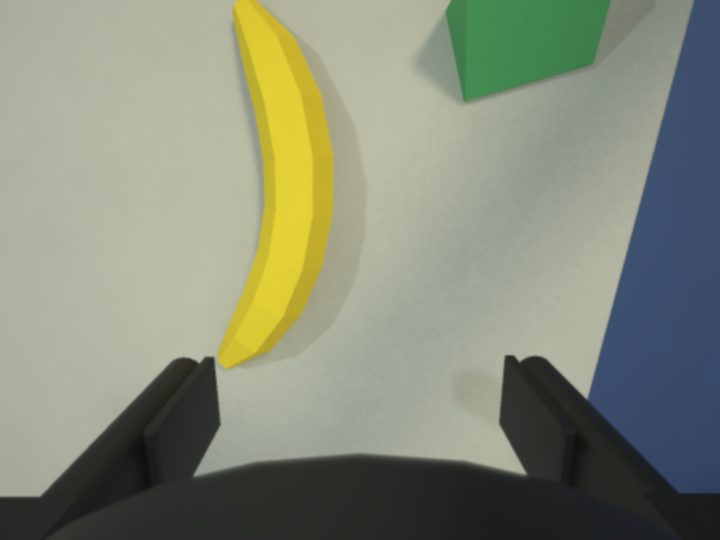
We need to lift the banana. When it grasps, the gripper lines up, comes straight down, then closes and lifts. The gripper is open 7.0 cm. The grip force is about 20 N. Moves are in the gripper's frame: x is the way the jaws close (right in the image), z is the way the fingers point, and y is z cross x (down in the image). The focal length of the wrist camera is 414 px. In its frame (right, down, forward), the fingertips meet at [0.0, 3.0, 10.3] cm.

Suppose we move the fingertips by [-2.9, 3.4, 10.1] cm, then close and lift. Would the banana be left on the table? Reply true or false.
true
